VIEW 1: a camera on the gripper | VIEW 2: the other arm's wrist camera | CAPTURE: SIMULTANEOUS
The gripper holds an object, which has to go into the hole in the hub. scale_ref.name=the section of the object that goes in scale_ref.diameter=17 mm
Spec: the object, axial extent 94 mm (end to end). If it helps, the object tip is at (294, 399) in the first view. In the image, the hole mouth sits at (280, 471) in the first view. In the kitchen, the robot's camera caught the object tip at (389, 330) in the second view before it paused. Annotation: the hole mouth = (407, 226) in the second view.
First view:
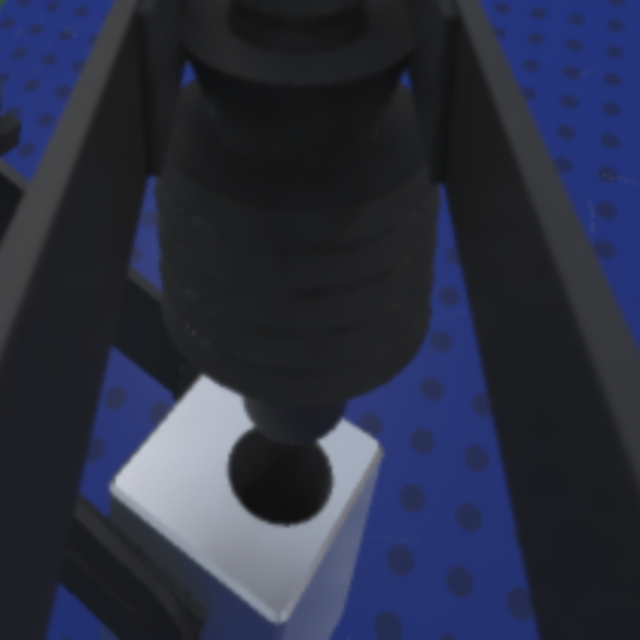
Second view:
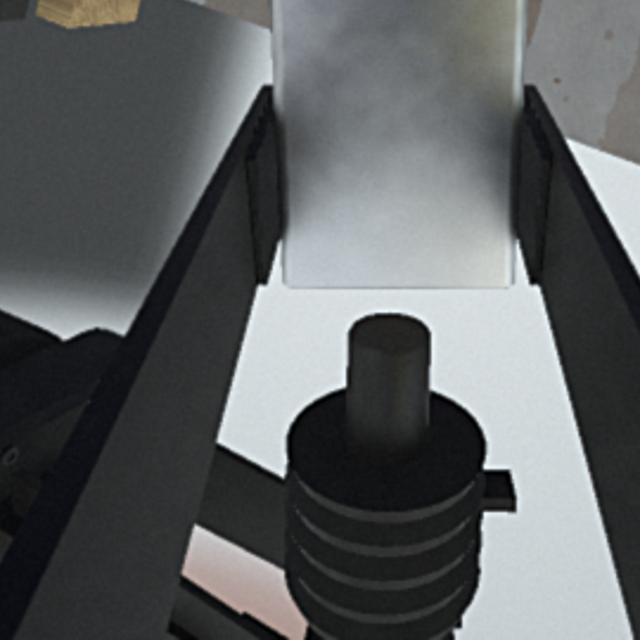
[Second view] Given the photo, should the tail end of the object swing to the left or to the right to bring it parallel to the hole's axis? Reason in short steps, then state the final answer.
Tip at (389, 330)
50 mm back along its center line: (382, 555)
If it were straight, that would be at (390, 532)
The difference has a component of 7.4 px to the left
At about 4.67 px/mm, that's 7.4 / 4.67 = 1.6 mm
Its tail end leans asin(1.6 / 50) = 2° that way, so its tip points to the right
Answer: right
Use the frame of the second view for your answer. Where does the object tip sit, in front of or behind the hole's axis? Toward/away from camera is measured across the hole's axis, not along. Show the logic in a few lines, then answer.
The second view: tip at (389, 330), hole at (407, 226)
The first view: tip at (294, 399), hole at (280, 471)
Let g be the gap along the axis, d the offset away from the second view's camera, and s the offset to the right in the second view
s ≈ -3.5 mm
In the second view it looks 20.5 mm out along the axis: 0.9 g - 0.45 d - 0.01 s = 20.5
In the first view it looks 0.2 mm across the axis (right is positive): 0.93 d + 0.37 s = 0.2
Solving: g = 23.5 mm, d = 1.6 mm
Answer: behind
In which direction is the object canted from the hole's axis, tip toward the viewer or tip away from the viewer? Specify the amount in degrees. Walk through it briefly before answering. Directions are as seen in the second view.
Tip at (389, 330)
50 mm back along its center line: (382, 555)
If it were straight, that would be at (390, 532)
The difference has a component of 24.8 px toward the viewer
At about 4.15 px/mm, that's 24.8 / 4.15 = 6.0 mm
Its tail end leans asin(6.0 / 50) = 7° that way, so its tip points away from the viewer
Answer: away, 7°
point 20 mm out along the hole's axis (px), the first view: (294, 394)
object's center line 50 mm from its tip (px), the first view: (296, 144)
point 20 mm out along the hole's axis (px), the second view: (407, 319)
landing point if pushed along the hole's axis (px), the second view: (389, 222)
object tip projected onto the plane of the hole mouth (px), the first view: (277, 492)
